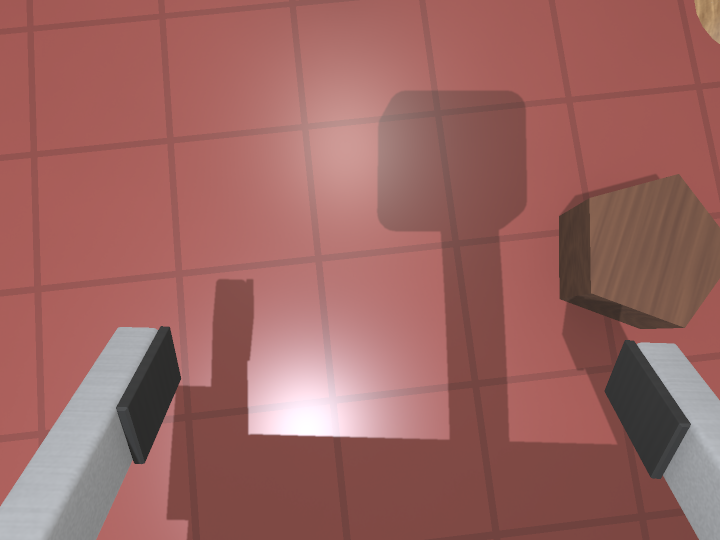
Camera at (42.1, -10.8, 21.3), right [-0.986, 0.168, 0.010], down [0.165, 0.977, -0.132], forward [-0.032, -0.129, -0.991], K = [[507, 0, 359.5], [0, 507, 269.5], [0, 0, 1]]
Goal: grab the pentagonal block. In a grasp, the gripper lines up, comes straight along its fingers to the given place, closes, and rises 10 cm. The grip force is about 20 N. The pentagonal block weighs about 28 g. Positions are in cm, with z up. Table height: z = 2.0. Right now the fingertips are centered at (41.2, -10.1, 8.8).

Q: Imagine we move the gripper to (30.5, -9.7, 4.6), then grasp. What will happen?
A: It slips out as the fingers close.

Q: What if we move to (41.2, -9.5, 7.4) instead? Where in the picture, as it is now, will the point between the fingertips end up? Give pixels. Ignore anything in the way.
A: (395, 382)

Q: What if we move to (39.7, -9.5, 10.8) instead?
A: (482, 385)

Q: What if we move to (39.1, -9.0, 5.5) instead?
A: (460, 379)

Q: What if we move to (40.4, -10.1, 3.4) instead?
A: (406, 348)

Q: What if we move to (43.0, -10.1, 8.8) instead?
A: (321, 372)

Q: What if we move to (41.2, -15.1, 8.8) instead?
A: (361, 166)

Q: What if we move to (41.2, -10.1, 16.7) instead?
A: (466, 397)

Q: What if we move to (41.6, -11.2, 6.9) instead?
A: (370, 322)
